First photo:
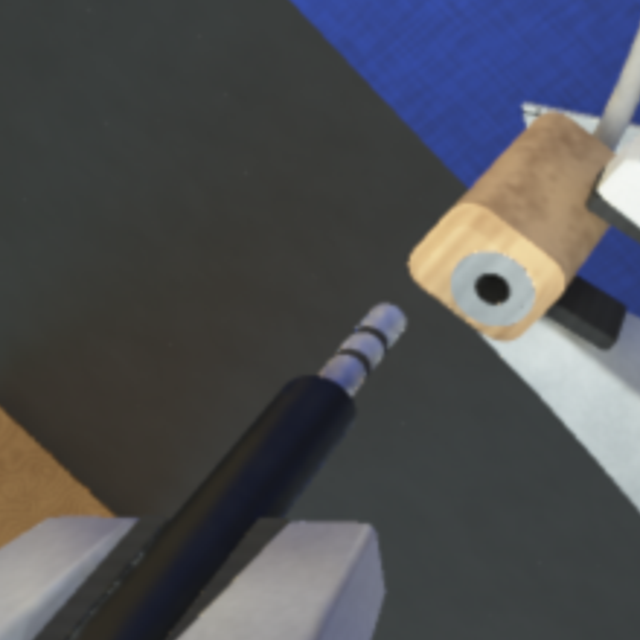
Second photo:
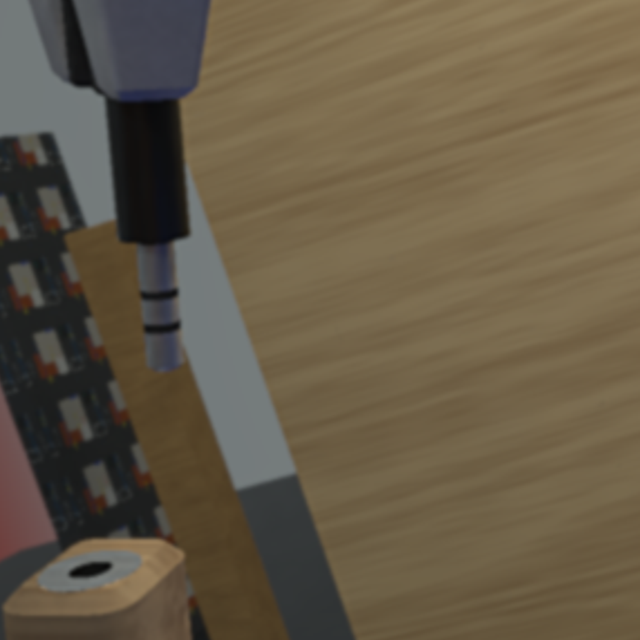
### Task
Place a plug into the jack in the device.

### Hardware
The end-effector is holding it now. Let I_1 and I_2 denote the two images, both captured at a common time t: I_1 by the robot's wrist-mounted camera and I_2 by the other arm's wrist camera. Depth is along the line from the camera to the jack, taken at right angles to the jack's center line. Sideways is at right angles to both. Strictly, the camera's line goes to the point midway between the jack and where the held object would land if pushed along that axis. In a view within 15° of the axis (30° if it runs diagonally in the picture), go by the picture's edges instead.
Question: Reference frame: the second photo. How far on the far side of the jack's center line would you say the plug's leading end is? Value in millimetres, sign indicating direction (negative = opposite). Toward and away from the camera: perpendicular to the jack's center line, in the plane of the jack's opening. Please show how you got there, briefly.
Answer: The second photo: tip at (166,368), jack at (90,570)
The first photo: tip at (390,316), jack at (492,288)
Let g be the gap along the axis, d the offset away from the second photo's camera, and s the offset to the right in the second photo
s ≈ 8.4 mm
In the second photo it looks 18.8 mm out along the axis: 0.92 g + 0.38 d - 0.01 s = 18.8
In the first photo it looks -5.9 mm across the axis (right is positive): -0.9 d - 0.43 s = -5.9
Solving: g = 19.5 mm, d = 2.5 mm
Answer: 2.5
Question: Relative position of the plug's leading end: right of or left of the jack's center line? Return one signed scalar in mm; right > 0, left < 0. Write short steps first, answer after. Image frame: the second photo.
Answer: Tip at (166,368), jack at (90,570)
Gap along the axis ≈ 19.4 mm
Pushed straight in, it lands at (180,543)
Its miss has a component of 92.4 px right
Scale that way ≈ 11.0 px/mm
Offset = 92.4 / 11.0 = 8.4 mm
Answer: 8.4
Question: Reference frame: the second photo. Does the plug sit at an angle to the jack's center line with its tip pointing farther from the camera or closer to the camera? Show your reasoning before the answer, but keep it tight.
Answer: If it were straight, the plug would be seen about 75° from end-on
It's seen about 73° from end-on
Its rear end leans 75 - 73 = 2° closer to the camera, so its tip points farther from the camera
Answer: farther
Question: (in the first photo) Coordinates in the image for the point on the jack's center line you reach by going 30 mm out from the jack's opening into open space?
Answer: (350,466)
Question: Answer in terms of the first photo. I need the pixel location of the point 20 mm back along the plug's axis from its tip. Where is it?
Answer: (281,452)
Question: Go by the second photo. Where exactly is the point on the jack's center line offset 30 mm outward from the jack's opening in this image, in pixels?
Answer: (63,281)
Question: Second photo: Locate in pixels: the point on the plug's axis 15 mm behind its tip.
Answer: (153,227)
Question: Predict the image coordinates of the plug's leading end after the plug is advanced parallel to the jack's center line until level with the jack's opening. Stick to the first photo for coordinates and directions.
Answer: (478,216)
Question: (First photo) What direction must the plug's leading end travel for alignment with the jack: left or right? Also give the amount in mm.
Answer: 6.1 mm right
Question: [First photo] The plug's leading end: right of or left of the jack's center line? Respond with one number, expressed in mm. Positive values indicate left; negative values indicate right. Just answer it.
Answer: 6.1
